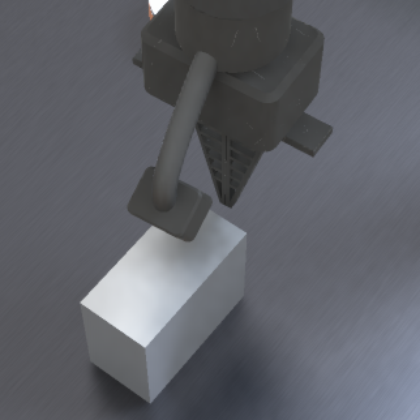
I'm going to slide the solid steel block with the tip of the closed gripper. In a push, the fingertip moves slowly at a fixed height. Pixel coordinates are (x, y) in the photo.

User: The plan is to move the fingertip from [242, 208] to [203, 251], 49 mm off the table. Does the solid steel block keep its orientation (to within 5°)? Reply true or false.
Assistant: true
